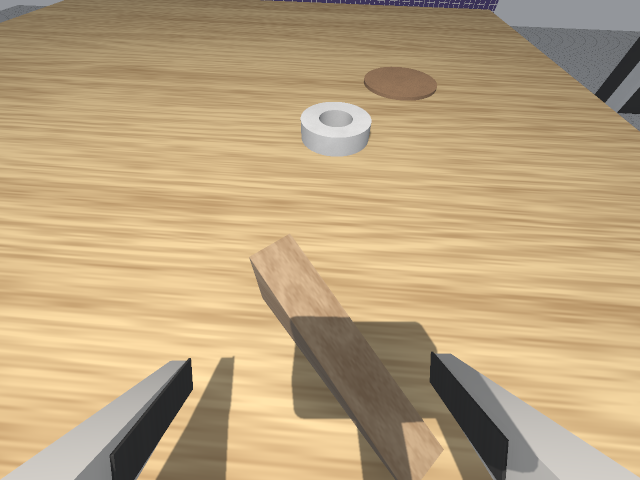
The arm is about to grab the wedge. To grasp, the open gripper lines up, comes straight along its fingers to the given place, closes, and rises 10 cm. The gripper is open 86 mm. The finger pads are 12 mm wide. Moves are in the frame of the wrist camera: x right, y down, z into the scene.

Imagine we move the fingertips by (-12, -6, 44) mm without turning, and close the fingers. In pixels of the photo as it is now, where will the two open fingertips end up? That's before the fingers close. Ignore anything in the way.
(208, 320) and (372, 316)

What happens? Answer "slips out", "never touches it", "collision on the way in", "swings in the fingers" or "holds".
holds

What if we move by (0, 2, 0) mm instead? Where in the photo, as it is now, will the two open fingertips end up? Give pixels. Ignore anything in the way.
(191, 377) and (429, 370)

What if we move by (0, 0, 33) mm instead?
(225, 339) and (402, 335)

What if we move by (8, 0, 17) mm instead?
(230, 353) and (432, 348)

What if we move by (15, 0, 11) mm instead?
(242, 360) and (455, 354)

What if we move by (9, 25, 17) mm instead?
(233, 411) and (434, 405)

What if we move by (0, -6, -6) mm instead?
(183, 364) and (437, 357)

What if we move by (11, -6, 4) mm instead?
(226, 352) and (452, 346)
